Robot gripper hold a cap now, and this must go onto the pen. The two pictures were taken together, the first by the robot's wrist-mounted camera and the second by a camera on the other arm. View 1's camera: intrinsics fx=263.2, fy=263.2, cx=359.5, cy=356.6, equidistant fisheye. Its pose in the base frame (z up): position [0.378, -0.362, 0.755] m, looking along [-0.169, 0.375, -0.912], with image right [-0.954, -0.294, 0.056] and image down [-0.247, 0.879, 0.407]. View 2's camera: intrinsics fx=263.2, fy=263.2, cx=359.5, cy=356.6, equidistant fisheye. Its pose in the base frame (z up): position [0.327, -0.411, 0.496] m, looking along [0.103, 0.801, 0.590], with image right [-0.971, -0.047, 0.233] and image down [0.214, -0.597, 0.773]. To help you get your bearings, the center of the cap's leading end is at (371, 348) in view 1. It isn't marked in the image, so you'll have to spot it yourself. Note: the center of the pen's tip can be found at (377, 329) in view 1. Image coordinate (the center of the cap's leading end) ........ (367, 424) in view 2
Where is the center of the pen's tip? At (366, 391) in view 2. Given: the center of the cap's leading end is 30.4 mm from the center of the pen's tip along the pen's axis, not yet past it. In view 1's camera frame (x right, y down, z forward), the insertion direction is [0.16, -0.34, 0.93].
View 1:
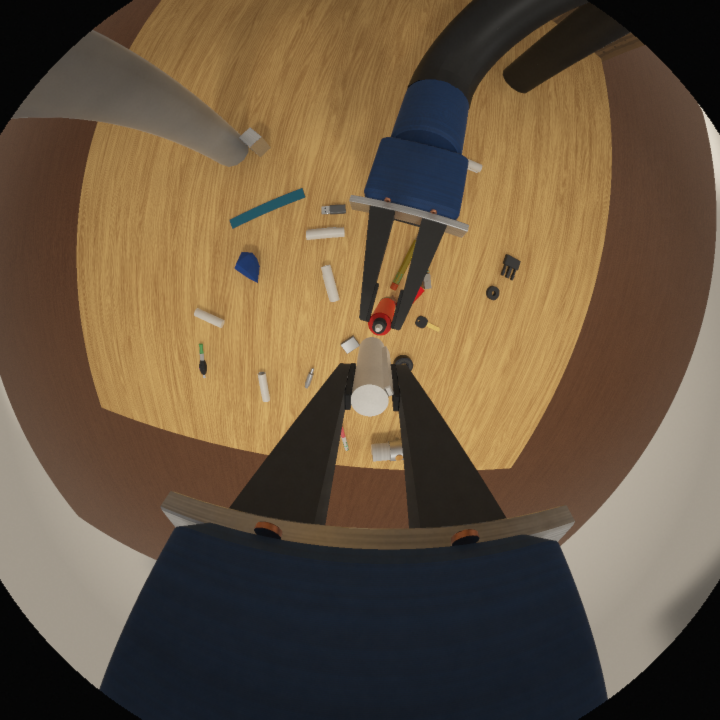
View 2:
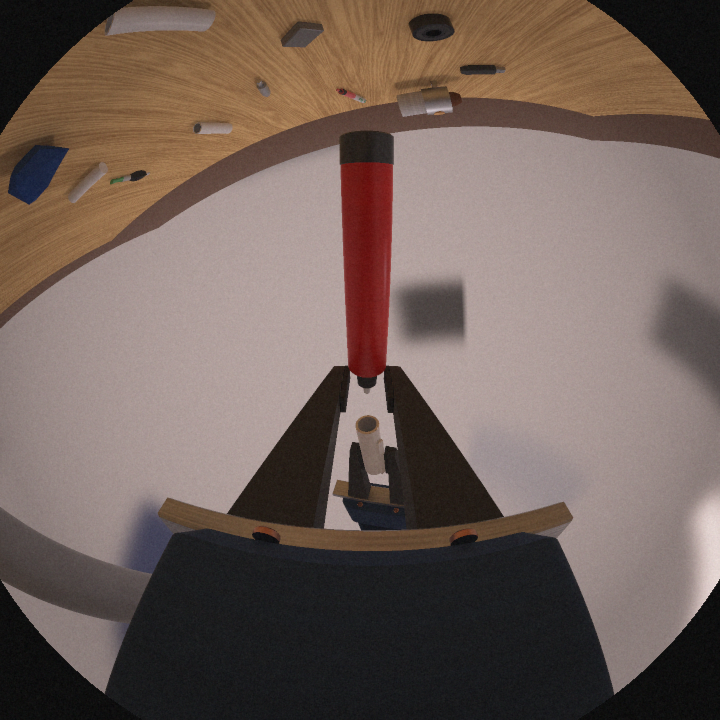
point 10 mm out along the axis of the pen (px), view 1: (376, 333)
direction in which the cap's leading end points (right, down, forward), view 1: [0.06, -0.39, 0.92]
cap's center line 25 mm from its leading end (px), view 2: (371, 446)
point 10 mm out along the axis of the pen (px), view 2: (366, 405)
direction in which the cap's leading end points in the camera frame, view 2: [-0.12, -0.78, -0.61]
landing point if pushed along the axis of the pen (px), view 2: (367, 387)
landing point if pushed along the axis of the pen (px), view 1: (377, 334)
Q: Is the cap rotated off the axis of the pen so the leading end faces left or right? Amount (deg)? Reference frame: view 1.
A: 6 degrees left
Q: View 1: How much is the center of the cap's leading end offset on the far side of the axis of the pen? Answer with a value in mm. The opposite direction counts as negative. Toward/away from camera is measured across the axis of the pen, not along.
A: 3.4
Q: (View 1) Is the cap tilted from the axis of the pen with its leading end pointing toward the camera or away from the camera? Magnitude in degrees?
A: 1 degree toward
